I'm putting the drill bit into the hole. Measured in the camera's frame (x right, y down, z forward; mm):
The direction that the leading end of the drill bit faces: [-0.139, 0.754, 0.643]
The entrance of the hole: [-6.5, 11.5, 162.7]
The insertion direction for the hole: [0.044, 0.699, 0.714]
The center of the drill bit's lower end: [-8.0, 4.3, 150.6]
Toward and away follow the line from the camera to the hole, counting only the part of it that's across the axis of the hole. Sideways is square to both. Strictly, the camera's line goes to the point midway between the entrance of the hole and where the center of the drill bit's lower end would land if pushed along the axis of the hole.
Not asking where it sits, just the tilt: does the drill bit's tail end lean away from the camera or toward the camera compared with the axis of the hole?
Away
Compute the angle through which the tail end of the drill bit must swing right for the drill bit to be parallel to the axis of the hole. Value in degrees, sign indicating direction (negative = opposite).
-11
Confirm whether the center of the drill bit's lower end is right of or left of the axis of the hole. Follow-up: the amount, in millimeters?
Left, 1.3 mm
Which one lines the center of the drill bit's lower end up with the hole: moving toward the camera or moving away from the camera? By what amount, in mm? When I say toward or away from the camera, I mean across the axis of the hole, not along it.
Away, 3.2 mm
